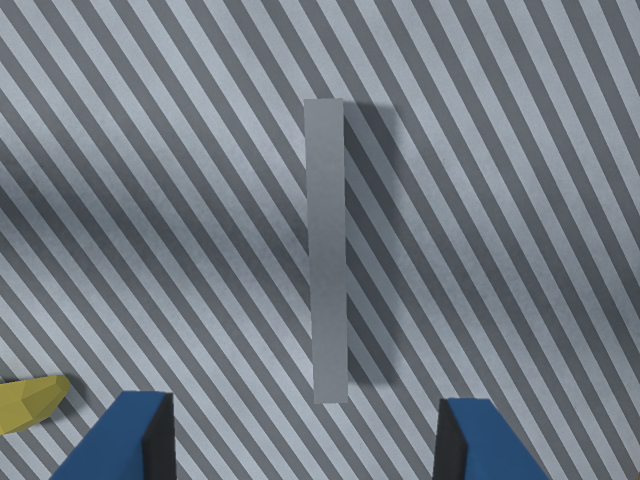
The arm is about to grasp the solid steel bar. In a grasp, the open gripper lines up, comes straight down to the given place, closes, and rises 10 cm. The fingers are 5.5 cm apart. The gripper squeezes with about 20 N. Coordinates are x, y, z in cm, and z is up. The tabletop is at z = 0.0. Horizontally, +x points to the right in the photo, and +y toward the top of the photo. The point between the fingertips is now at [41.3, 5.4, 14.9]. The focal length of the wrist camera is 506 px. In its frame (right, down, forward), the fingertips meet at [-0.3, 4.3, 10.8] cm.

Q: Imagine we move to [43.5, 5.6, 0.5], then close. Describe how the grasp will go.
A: It's held firmly, and lifts cleanly.
